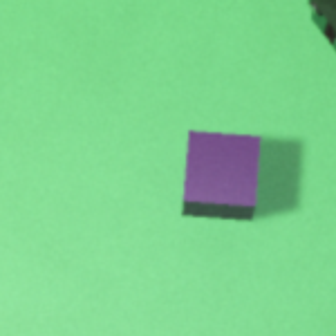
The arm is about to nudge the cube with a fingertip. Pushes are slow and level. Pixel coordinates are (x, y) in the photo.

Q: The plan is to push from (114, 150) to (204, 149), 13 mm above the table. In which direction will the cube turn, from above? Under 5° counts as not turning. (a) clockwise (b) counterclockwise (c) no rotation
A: a
